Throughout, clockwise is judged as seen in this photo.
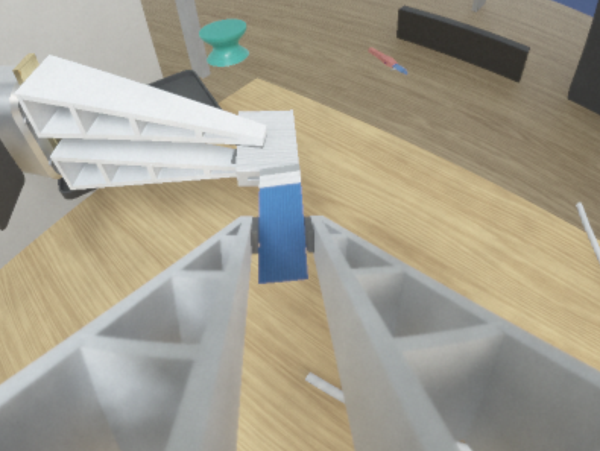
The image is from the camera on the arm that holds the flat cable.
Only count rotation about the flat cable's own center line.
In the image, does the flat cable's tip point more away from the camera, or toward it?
away

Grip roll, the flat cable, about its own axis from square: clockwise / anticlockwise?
anticlockwise
